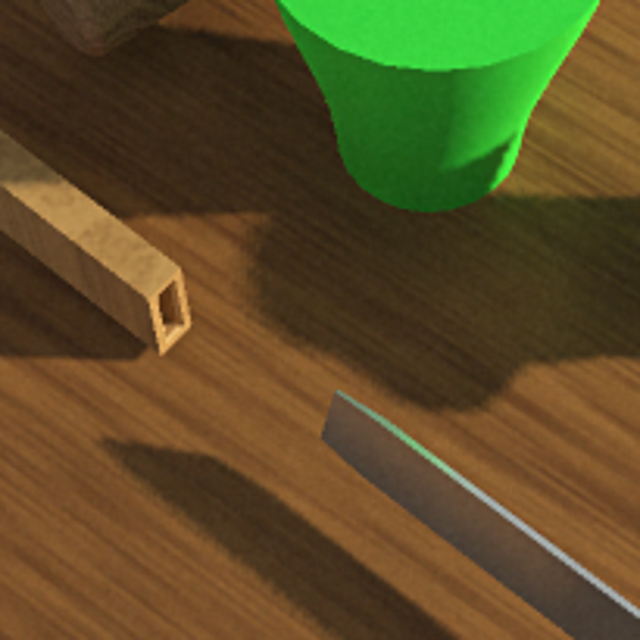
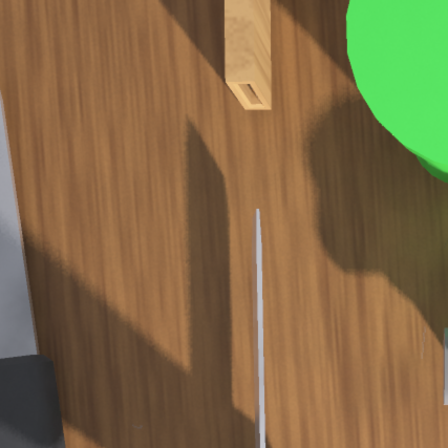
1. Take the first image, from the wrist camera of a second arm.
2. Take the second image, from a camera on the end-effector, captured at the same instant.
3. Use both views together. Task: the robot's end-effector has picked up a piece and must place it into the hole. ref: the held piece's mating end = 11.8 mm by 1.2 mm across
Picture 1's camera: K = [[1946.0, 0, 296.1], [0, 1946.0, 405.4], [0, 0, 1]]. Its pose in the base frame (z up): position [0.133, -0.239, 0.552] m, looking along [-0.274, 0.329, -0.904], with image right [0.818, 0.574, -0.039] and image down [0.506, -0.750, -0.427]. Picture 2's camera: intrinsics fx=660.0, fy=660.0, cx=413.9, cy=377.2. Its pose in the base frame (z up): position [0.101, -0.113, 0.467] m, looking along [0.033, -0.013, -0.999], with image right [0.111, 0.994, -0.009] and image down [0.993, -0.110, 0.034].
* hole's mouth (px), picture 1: [170, 312]
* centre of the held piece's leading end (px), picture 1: [328, 413]
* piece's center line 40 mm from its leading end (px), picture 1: [559, 589]
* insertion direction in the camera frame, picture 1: [-0.75, -0.58, 0.31]
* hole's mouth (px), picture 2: [249, 96]
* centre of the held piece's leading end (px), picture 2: [255, 213]
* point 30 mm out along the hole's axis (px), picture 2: [251, 221]
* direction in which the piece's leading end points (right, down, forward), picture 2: [-0.01, -1.00, -0.03]
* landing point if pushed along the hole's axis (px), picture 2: [254, 92]
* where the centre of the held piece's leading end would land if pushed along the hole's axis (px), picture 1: [177, 297]
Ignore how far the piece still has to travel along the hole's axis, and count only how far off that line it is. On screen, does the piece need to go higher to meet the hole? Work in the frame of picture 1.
No
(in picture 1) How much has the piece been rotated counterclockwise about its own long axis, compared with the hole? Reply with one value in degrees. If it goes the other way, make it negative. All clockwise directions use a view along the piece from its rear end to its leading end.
-20
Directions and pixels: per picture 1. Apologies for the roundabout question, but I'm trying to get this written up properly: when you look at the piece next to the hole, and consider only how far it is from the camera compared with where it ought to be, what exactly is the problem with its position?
It's too close to the camera
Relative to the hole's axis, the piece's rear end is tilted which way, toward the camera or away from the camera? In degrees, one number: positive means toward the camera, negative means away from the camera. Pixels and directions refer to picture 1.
0
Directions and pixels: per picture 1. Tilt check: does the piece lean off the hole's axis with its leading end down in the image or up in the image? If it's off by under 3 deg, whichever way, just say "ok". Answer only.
ok
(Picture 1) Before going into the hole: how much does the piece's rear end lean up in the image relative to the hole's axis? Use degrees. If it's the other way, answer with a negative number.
0
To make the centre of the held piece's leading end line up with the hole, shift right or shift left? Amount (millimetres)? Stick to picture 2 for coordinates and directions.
left, 1 mm
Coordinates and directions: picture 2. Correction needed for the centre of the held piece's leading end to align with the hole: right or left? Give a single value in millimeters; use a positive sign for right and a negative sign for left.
-1
